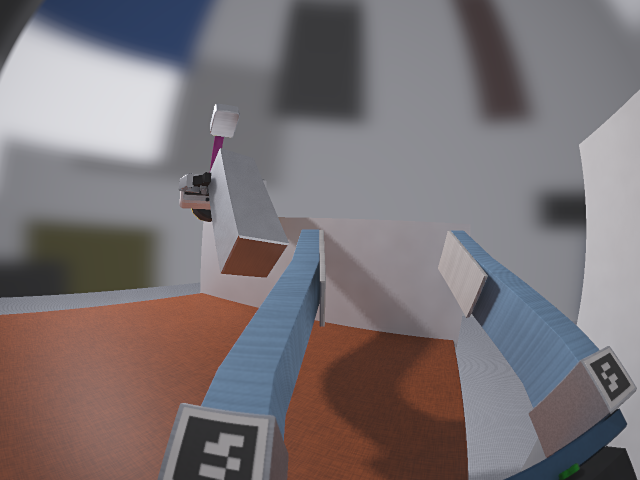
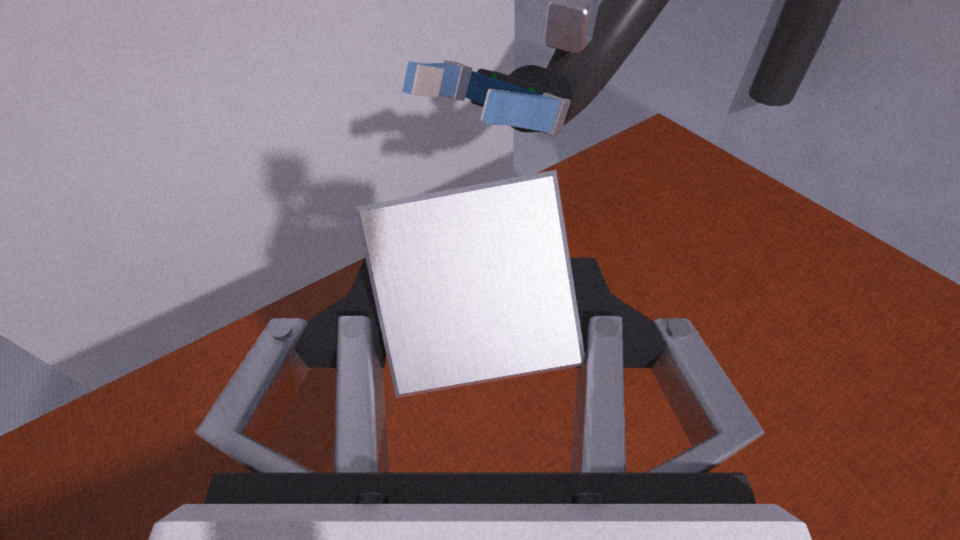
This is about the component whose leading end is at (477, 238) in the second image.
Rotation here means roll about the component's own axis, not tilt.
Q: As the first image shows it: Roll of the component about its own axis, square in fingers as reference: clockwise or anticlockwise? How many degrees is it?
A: Clockwise, 10°

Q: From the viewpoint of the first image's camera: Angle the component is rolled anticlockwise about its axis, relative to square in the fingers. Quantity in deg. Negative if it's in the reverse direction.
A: -10

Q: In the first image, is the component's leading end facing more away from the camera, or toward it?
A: Toward

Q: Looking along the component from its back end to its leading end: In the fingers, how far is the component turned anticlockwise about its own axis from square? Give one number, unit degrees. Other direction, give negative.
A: 10

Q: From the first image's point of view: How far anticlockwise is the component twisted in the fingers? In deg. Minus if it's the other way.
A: -10
